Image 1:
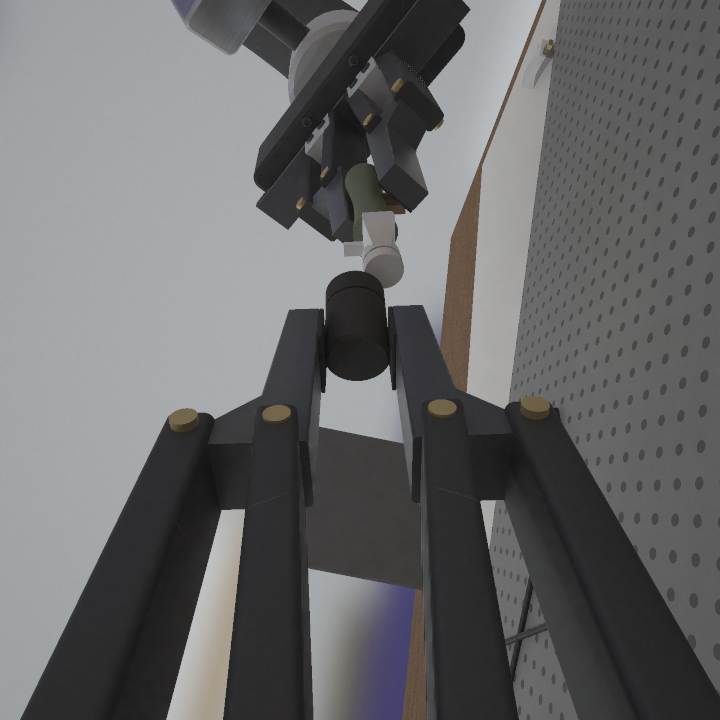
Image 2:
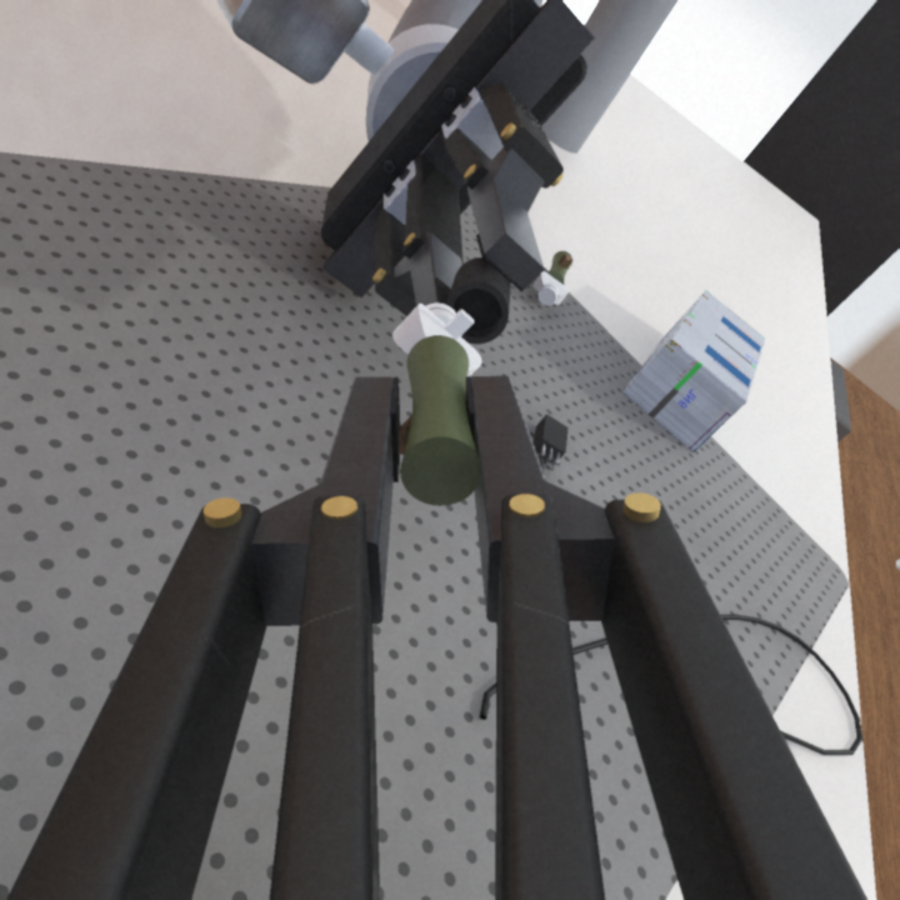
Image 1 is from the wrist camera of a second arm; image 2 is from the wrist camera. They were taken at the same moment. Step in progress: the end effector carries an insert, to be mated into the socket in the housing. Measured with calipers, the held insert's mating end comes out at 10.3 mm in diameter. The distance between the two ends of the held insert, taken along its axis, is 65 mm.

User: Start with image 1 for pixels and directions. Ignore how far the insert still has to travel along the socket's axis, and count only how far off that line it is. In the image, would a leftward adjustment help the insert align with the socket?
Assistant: Yes
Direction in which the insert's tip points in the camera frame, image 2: [-0.03, -0.51, 0.86]

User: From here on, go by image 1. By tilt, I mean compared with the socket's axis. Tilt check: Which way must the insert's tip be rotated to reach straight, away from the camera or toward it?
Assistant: The tip must be rotated 7° away from the camera.

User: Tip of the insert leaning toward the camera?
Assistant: Yes

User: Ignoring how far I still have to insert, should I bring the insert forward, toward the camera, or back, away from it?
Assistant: I should bring it back.

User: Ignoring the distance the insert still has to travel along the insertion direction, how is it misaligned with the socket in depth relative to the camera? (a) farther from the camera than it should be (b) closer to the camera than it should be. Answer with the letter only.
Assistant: b
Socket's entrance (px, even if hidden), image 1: [354, 295]
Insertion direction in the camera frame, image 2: [0.09, -0.47, 0.88]
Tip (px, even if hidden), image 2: [436, 323]
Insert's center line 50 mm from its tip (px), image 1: [367, 197]
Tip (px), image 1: [384, 271]

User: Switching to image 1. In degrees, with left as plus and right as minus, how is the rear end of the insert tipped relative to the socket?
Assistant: +3°

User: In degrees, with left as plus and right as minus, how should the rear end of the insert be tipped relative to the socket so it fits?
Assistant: -3°
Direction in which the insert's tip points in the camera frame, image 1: [0.07, 0.59, -0.80]
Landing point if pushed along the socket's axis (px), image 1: [384, 276]
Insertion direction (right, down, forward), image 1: [0.03, 0.68, -0.73]
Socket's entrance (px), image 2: [476, 313]
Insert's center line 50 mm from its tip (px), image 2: [439, 427]
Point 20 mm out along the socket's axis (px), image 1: [353, 251]
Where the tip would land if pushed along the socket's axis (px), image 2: [437, 320]
